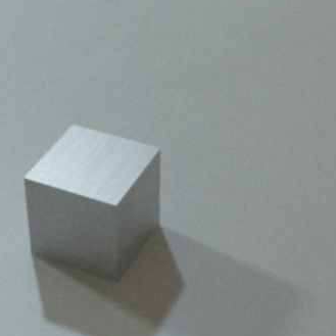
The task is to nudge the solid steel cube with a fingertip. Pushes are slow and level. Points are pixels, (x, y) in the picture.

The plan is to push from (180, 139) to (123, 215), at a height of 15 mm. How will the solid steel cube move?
It slides, and turns clockwise by about 60° (seen from above).
